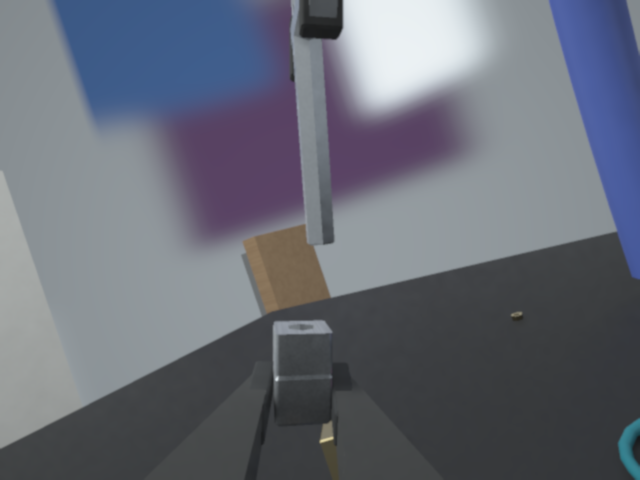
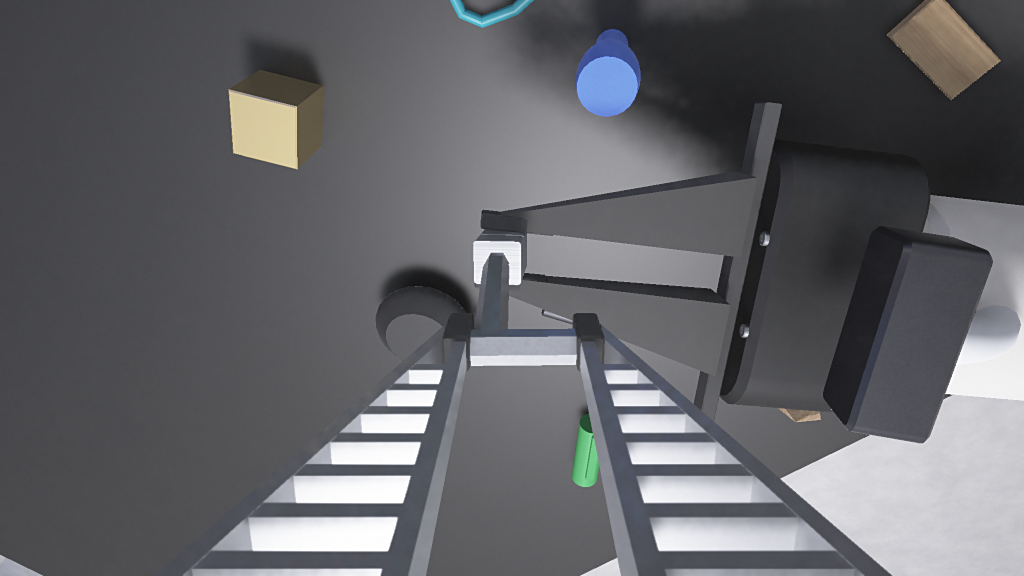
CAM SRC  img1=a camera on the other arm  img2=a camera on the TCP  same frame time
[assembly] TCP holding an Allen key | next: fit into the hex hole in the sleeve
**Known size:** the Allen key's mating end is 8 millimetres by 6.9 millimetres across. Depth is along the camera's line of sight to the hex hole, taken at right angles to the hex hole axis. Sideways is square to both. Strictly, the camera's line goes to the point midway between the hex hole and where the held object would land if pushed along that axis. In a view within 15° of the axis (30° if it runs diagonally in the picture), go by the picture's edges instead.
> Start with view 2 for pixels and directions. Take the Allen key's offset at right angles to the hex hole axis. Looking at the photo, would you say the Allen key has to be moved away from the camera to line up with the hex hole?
Yes
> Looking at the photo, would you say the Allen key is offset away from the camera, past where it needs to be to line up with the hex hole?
No
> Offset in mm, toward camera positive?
5.6 mm
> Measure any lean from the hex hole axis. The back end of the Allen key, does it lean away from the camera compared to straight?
Yes
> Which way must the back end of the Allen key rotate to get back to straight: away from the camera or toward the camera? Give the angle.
Toward the camera, 2°
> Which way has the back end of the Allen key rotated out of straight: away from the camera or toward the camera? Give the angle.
Away from the camera, 2°
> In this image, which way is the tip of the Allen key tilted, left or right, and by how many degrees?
Left, 8 degrees
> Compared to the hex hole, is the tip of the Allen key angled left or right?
Left.
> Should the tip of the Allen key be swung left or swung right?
It should be swung right.
